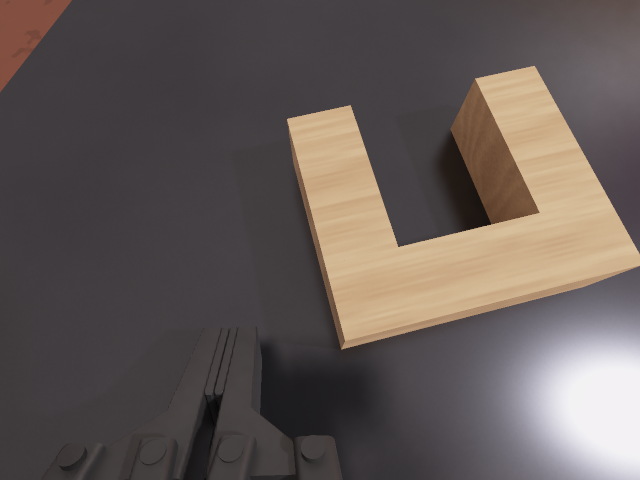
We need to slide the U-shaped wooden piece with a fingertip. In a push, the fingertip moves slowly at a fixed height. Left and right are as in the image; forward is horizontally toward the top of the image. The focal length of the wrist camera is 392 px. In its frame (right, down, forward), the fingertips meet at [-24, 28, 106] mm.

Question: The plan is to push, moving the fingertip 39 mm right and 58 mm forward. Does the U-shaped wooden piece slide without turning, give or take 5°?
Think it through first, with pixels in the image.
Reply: The push goes from [233, 344] to [368, 158].
In the image, it goes mostly up.
The center of mass is at [445, 221].
The push's line passes left of the center of mass.
Pushing up, left of the center of mass, turns it clockwise.
Answer: No.
